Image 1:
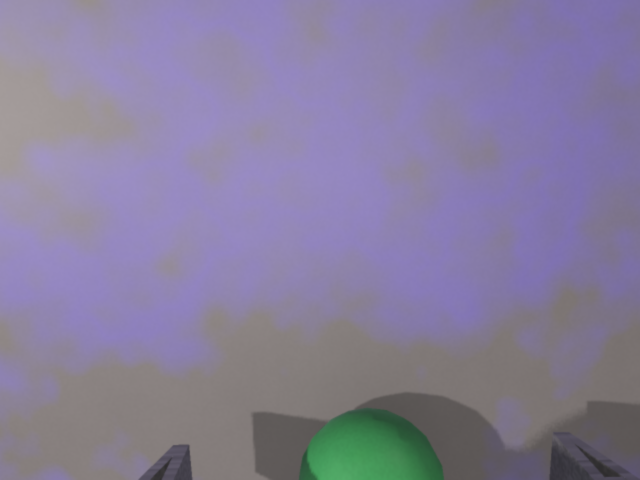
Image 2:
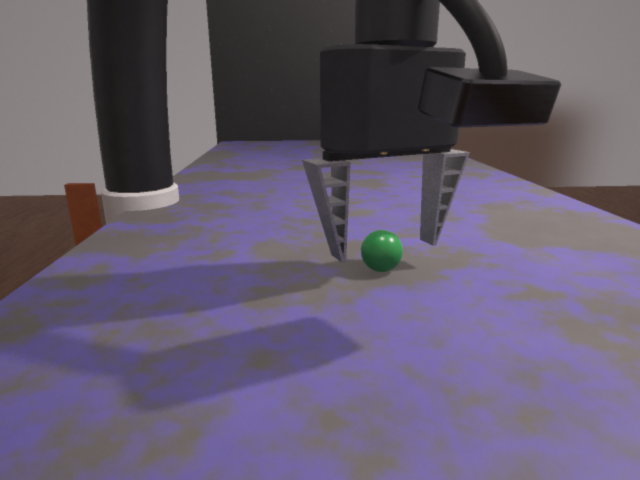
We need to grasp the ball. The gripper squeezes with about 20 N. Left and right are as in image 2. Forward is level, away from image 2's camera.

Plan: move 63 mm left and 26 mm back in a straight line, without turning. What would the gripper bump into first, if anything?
The ball
